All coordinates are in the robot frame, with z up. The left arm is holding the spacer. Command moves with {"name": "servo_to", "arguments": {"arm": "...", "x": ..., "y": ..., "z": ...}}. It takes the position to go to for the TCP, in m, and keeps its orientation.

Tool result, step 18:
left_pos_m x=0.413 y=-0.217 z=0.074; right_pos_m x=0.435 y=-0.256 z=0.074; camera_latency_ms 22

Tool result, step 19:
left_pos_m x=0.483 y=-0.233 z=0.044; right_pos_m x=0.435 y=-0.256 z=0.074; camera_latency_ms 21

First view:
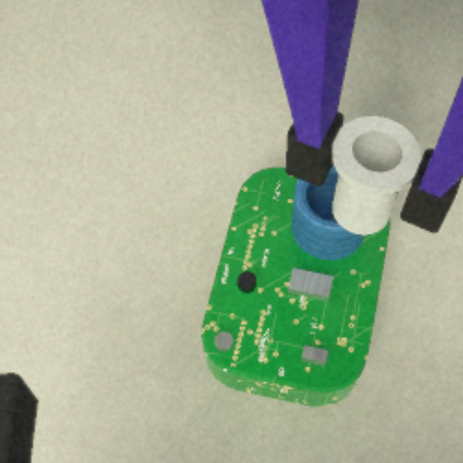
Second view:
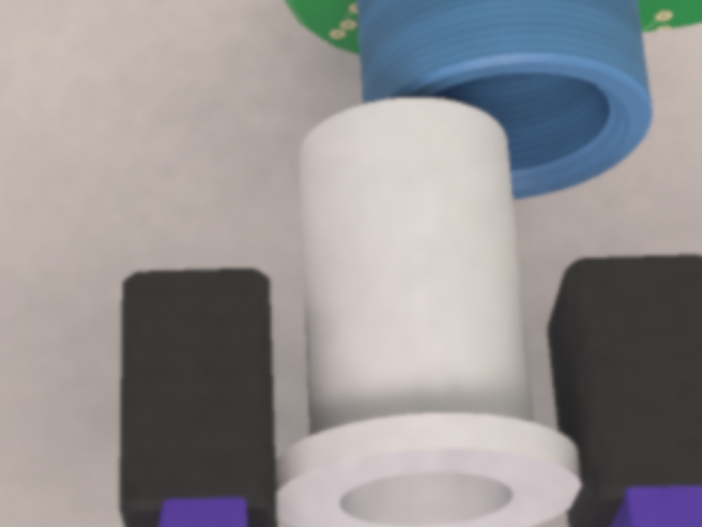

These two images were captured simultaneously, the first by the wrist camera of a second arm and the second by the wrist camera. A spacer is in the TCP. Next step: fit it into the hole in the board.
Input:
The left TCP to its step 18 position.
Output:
{"name": "servo_to", "arguments": {"arm": "left", "x": 0.413, "y": -0.217, "z": 0.074}}
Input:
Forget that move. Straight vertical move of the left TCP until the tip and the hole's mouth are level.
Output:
{"name": "servo_to", "arguments": {"arm": "left", "x": 0.483, "y": -0.233, "z": 0.041}}
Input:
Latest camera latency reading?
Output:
21 ms
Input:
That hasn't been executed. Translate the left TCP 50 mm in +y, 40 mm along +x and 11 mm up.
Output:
{"name": "servo_to", "arguments": {"arm": "left", "x": 0.523, "y": -0.183, "z": 0.055}}
